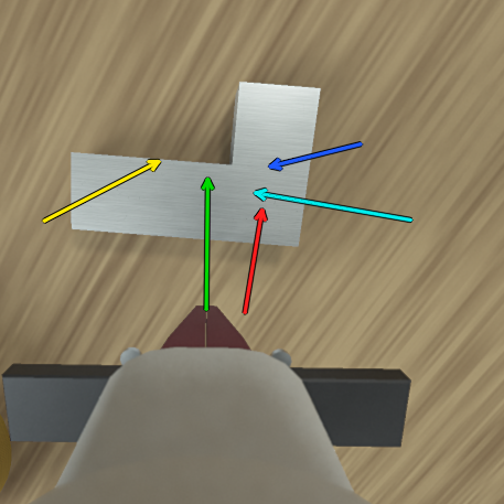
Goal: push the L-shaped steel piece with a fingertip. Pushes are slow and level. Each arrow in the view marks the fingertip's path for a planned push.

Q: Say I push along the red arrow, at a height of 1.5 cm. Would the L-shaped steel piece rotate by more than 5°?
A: Yes.
